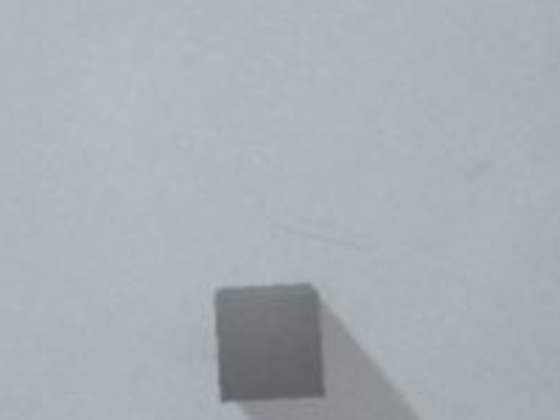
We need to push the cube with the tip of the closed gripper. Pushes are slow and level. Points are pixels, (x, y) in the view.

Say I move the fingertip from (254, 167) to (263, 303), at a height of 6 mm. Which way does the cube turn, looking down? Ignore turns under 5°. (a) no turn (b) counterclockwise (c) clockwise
a
